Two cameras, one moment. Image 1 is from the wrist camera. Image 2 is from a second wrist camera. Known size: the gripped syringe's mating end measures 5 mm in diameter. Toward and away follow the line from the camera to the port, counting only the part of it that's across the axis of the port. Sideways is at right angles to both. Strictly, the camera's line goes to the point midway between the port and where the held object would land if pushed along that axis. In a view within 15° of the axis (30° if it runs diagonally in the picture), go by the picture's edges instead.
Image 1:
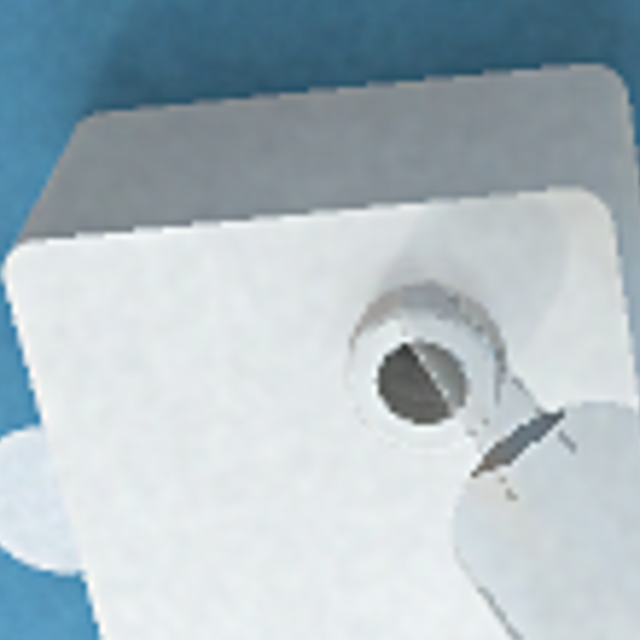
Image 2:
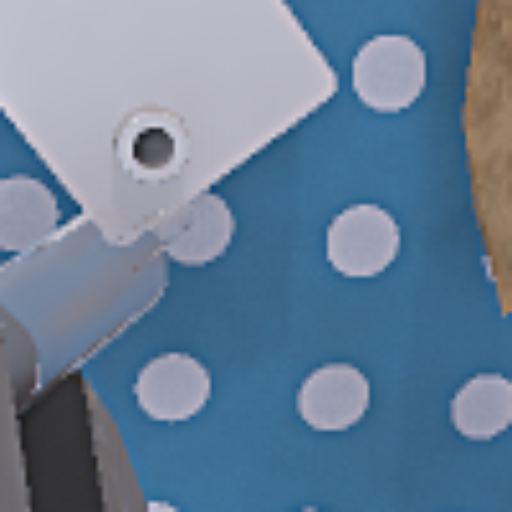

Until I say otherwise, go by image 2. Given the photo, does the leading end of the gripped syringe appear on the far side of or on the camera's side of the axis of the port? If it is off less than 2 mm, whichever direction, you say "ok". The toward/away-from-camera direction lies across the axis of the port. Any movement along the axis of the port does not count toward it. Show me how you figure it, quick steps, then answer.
Image 2: tip at (181, 214), port at (153, 148)
Image 1: tip at (422, 306), port at (422, 383)
Let g be the gap along the axis, d the offset away from image 2's camera, and s the offset to the right in image 2
s ≈ -0.4 mm
In image 2 it looks 10.0 mm out along the axis: 0.28 g + 0.96 d = 10.0
In image 1 it looks -4.8 mm out along the axis: 0.44 g - 0.89 d + 0.15 s = -4.8
Solving: g = 6.5 mm, d = 8.5 mm
=> Far side
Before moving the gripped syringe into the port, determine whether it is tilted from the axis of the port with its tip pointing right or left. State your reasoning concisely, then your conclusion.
Tip at (181, 214)
30 mm back along its center line: (80, 287)
If it were straight, that would be at (216, 289)
The difference has a component of 123.8 px left
At about 8.26 px/mm, that's 123.8 / 8.26 = 15.0 mm
Its rear end leans asin(15.0 / 30) = 30° that way, so its tip points right
=> Right
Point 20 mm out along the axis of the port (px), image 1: (390, 521)
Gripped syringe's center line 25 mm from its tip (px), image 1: (594, 545)
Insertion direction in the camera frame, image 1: [-0.01, -0.58, 0.82]
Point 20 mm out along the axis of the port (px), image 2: (172, 187)
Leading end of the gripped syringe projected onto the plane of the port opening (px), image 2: (175, 200)
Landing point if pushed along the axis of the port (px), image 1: (431, 266)
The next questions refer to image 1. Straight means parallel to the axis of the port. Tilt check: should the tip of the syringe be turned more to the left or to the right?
right
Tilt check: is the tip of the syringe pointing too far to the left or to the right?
left
